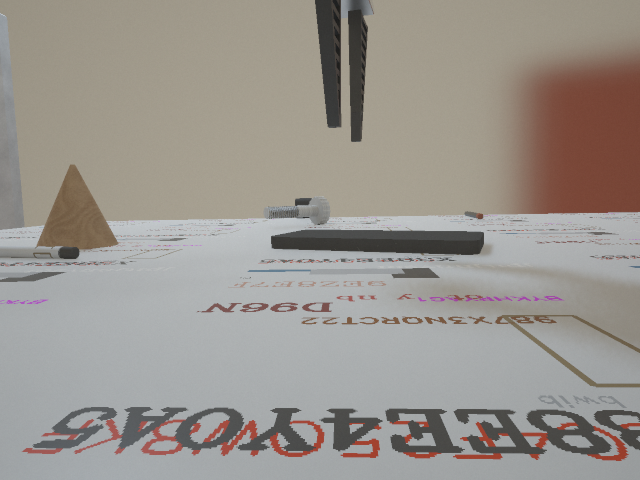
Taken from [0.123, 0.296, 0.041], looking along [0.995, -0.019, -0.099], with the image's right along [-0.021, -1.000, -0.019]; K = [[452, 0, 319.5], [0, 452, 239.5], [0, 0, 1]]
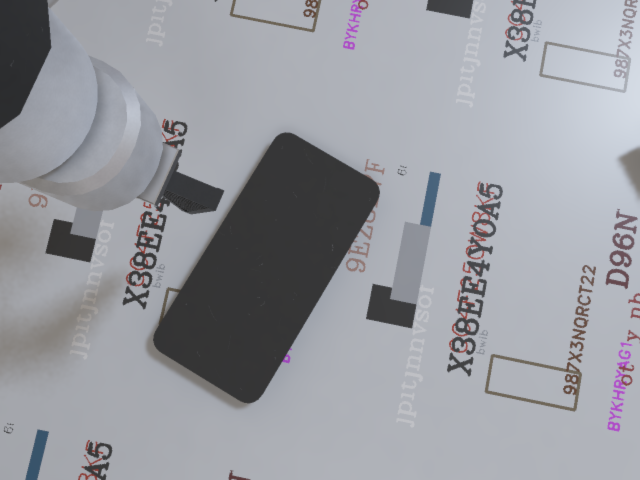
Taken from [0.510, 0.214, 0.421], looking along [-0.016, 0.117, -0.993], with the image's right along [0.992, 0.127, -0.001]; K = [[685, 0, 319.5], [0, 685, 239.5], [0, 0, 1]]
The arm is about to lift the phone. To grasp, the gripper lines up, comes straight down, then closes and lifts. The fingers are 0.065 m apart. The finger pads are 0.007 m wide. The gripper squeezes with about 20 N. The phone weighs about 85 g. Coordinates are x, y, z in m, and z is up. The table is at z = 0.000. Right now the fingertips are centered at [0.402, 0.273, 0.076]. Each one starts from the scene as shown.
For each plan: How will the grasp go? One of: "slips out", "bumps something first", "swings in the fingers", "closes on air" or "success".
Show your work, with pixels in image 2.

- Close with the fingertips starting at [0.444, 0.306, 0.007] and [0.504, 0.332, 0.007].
Open fingertips: [234, 159] and [335, 130]
Their height above the table: 0.007 m
Way in: clear.
The fingers overlap it by 0.002 m from their tips.
They meet a corner or a slope.
That's too steep for friction to hold.
Answer: slips out

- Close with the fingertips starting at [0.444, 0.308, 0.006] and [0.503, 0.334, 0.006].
Open fingertips: [233, 157] and [334, 128]
Their height above the table: 0.006 m
Way in: clear.
The fingers overlap it by 0.003 m from their tips.
They meet a corner or a slope.
That's too steep for friction to hold.
Answer: slips out
